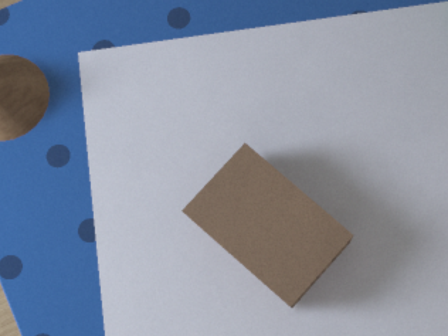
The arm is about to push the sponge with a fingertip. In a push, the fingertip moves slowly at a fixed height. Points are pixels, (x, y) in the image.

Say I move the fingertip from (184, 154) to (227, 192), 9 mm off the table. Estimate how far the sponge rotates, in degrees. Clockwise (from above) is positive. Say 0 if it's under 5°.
0
